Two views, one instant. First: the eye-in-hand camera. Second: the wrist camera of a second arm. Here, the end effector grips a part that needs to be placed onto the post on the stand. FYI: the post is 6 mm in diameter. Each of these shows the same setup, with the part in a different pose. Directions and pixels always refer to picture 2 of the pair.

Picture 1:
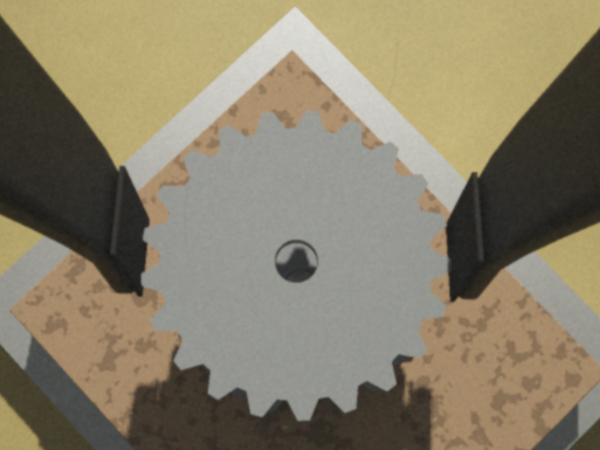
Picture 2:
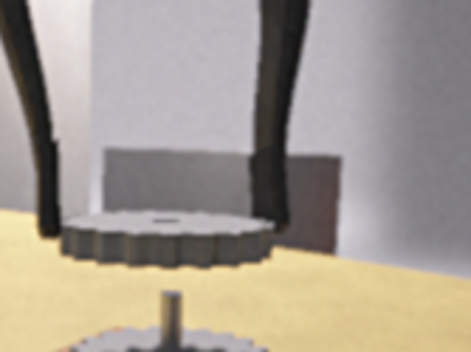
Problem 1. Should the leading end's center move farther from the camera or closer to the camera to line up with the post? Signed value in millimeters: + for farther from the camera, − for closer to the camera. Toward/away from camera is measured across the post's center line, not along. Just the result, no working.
-3
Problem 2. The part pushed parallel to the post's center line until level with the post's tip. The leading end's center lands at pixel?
[164, 289]
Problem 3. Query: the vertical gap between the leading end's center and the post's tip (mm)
10 mm

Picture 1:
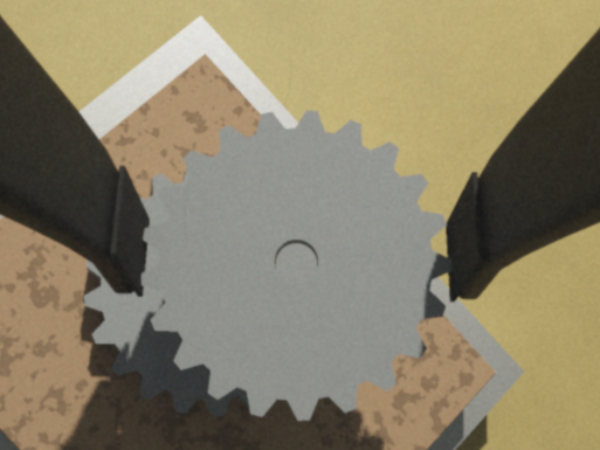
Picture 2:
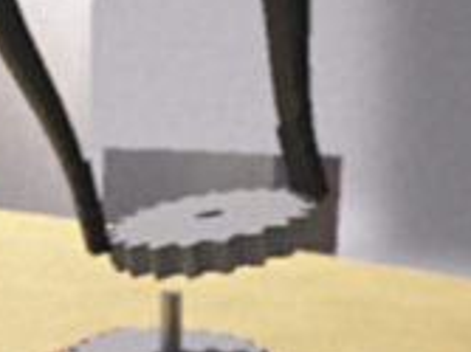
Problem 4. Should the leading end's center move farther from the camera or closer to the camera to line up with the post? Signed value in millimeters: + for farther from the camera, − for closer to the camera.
-6
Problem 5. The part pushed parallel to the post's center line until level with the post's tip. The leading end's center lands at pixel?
[212, 288]
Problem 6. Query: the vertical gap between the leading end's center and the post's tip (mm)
12 mm

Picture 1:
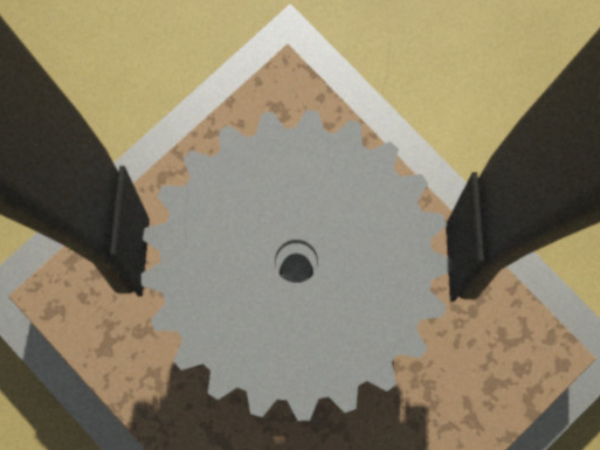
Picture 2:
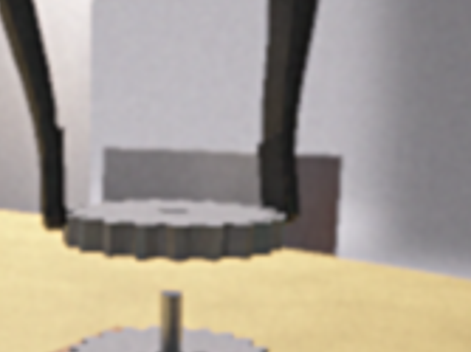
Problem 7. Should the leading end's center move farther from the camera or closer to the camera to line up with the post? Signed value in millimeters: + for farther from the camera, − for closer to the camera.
0
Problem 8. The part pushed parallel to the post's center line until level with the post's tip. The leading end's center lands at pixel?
[171, 292]
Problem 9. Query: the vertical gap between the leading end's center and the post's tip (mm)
13 mm

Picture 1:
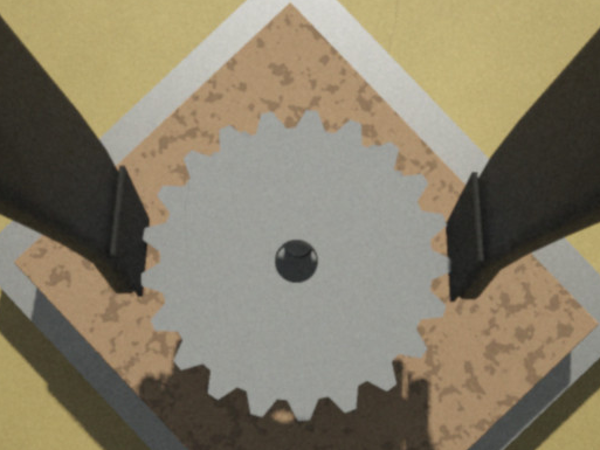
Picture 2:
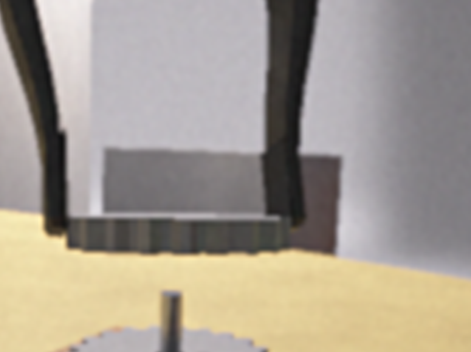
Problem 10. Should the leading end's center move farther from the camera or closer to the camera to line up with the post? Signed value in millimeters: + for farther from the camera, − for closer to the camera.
4
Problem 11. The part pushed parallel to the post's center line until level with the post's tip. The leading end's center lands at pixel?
[176, 296]
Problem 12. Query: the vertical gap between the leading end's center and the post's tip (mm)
12 mm

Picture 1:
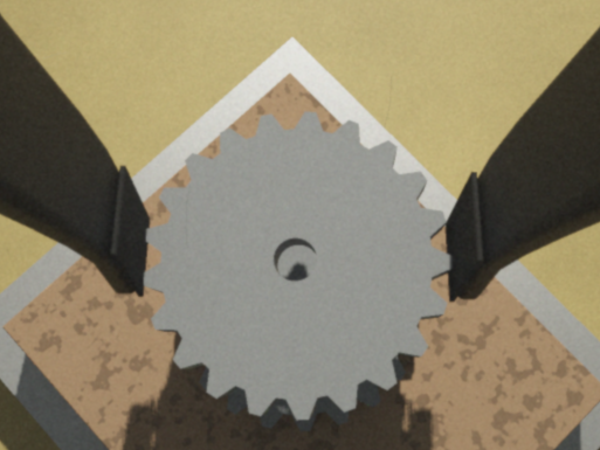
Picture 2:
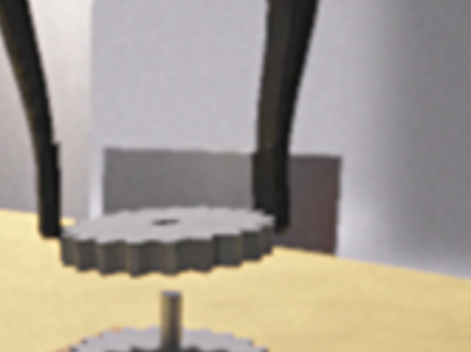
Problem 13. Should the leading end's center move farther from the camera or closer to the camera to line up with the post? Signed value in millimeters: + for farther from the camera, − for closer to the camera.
-4
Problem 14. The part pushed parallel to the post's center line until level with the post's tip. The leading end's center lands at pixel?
[166, 289]
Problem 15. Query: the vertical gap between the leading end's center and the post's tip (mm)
9 mm
